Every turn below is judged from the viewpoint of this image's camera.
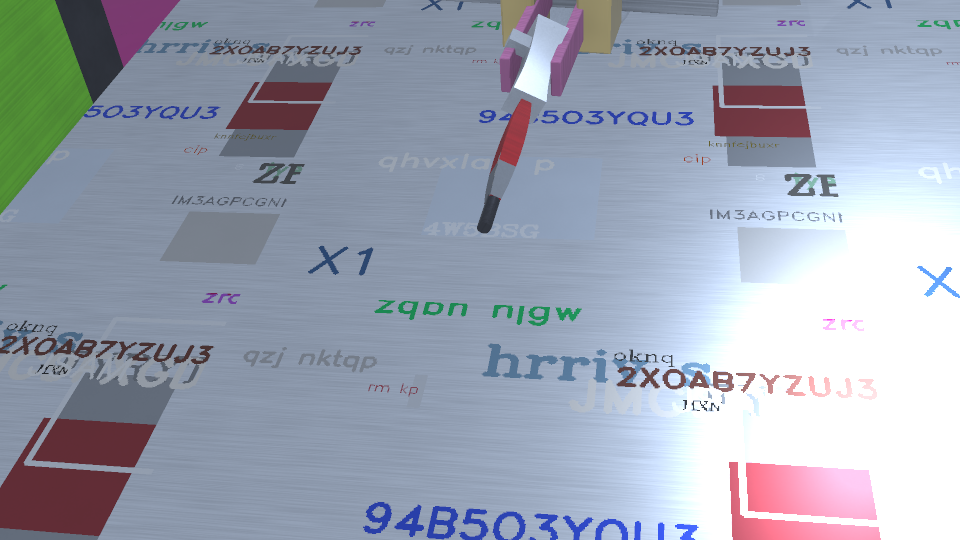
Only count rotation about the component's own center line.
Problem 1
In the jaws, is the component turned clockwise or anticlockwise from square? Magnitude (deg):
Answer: clockwise, 27°
